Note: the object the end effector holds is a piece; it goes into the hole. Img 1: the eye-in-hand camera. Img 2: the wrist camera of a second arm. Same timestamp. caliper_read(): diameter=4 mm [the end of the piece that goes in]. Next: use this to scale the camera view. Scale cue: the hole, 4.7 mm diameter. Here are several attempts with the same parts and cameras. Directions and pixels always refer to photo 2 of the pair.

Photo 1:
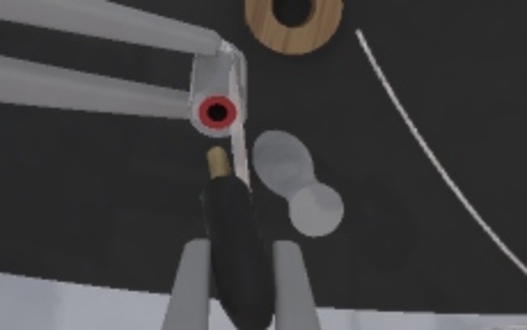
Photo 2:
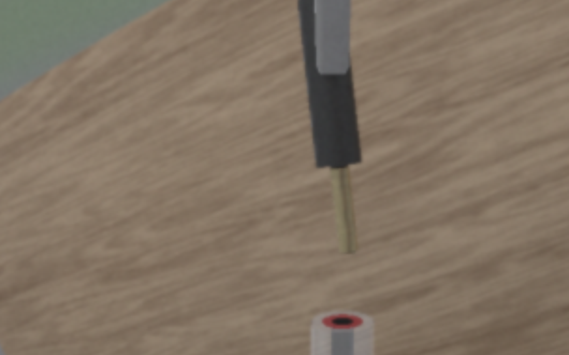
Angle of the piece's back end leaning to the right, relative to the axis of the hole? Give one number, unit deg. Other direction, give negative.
-7
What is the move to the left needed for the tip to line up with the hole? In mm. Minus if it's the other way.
1
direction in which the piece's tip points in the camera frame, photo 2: [0.11, 0.99, 0.01]

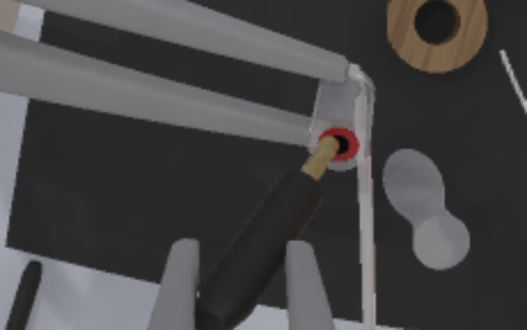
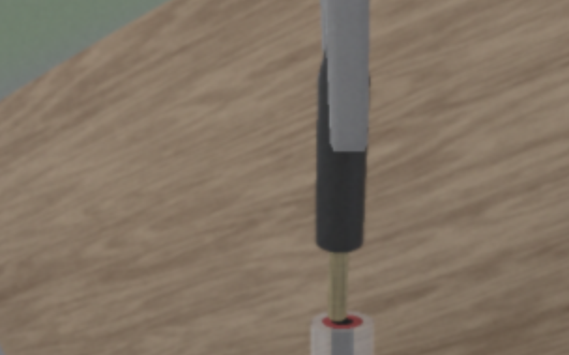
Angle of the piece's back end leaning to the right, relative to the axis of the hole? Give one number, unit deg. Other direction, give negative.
1
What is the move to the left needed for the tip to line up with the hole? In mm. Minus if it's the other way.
-1
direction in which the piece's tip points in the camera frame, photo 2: [-0.03, 0.94, 0.35]

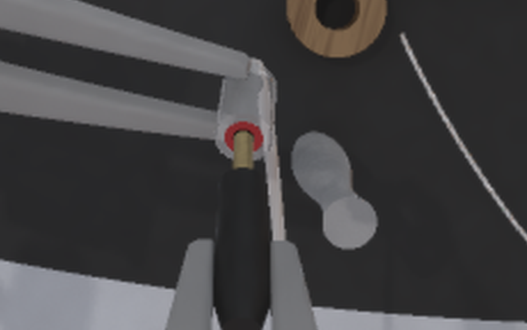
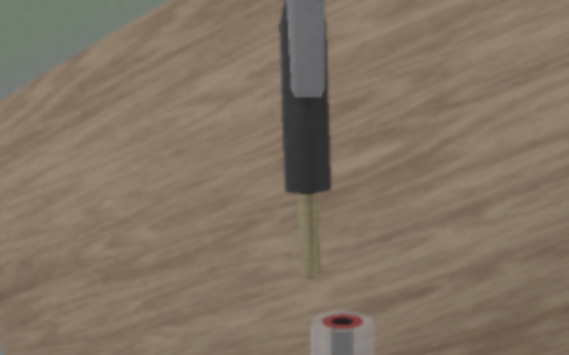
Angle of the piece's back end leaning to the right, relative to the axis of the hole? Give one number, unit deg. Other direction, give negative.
-2
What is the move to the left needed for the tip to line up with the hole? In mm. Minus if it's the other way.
-6
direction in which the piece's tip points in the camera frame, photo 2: [0.03, 1.00, 0.07]

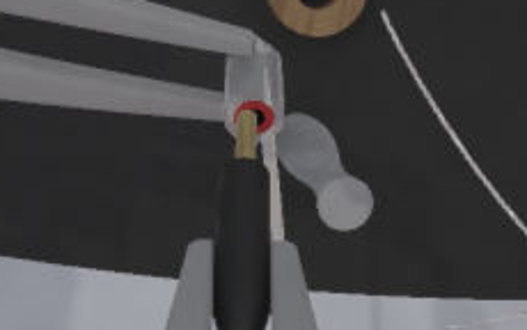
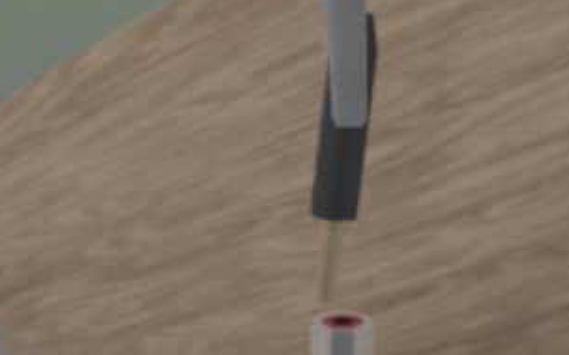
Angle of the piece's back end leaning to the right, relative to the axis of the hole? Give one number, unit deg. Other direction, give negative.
7
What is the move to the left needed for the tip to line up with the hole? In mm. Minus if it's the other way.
-4
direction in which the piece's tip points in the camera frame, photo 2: [-0.12, 0.99, 0.12]

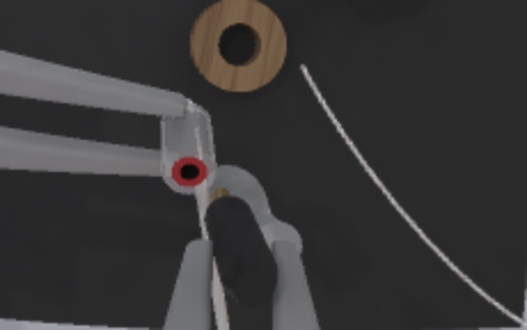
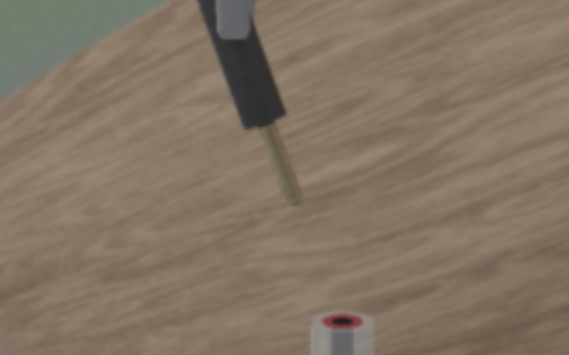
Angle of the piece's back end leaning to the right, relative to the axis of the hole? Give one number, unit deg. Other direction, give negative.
-20
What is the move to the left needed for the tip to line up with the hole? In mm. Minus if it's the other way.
-9
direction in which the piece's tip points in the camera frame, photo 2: [0.34, 0.94, 0.10]

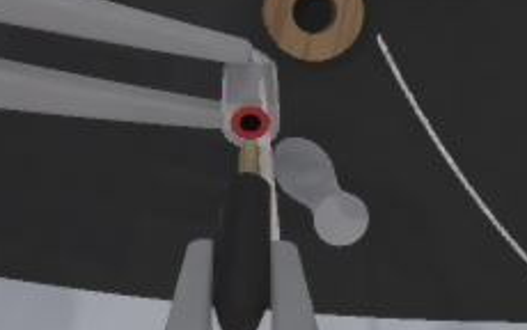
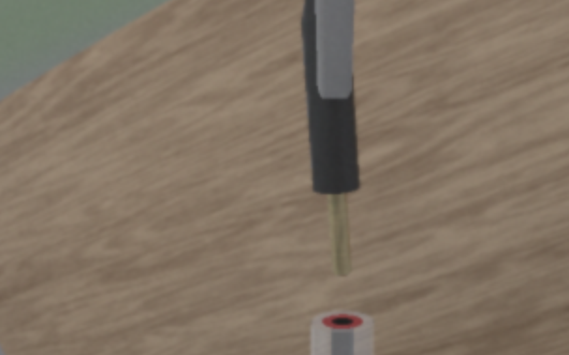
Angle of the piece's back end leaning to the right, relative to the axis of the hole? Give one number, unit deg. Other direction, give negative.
-4
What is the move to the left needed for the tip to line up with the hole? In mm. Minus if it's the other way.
0
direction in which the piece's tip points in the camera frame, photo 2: [0.07, 0.99, 0.15]
